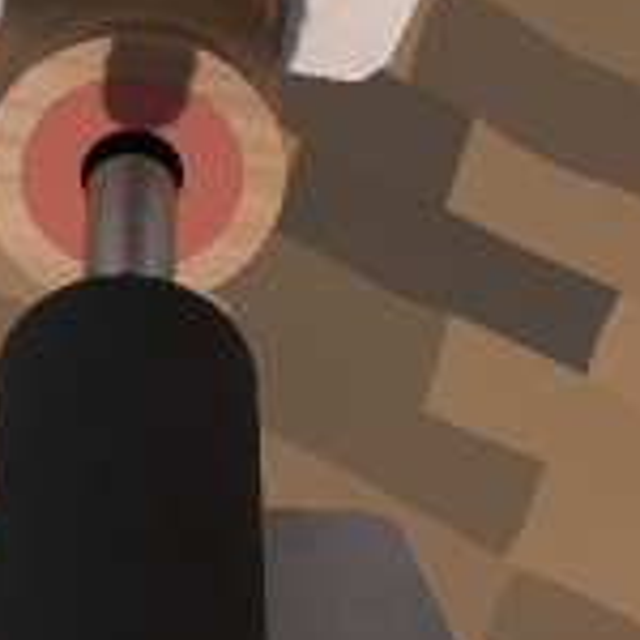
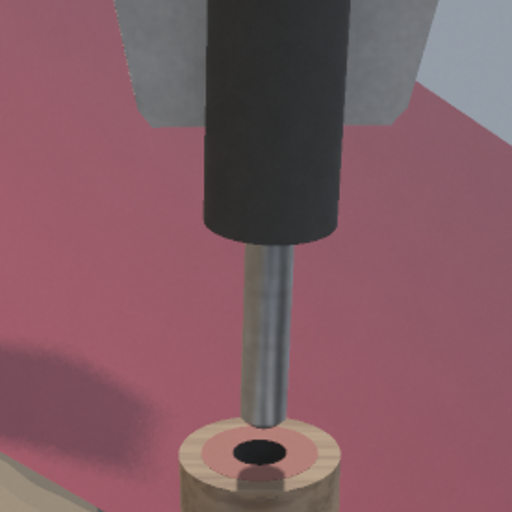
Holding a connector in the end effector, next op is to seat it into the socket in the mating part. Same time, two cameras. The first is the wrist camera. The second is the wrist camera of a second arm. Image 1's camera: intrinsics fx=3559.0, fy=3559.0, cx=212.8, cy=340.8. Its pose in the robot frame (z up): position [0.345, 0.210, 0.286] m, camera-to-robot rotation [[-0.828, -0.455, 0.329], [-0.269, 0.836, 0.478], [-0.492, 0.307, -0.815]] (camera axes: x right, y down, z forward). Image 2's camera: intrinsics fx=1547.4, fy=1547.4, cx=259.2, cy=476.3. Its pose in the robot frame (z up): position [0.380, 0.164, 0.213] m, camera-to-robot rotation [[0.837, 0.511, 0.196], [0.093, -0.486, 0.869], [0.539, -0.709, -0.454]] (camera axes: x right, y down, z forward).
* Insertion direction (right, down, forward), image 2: [0.00, 0.87, 0.49]
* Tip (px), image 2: (263, 421)
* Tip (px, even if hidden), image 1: (131, 188)
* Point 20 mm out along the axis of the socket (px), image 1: (139, 403)
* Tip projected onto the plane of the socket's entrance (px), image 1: (130, 149)
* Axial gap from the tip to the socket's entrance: 3.7 mm
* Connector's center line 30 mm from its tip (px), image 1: (120, 552)
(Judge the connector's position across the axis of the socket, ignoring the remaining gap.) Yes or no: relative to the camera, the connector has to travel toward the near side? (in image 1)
No
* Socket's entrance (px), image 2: (259, 452)
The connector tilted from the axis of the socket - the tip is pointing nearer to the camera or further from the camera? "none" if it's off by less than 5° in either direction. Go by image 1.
none
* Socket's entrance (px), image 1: (132, 175)
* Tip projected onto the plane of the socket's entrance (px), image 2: (263, 459)
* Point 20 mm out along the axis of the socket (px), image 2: (259, 234)
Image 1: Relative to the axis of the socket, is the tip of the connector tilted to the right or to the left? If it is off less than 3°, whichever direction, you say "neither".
neither
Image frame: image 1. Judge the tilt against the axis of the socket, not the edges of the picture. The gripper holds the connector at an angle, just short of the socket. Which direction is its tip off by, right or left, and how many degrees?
Right, 1.6 degrees
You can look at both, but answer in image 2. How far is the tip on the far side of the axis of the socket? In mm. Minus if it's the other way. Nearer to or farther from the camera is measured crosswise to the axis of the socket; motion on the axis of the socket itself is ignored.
-1.3
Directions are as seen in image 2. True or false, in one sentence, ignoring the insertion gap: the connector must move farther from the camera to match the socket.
True, it must move farther from the camera.
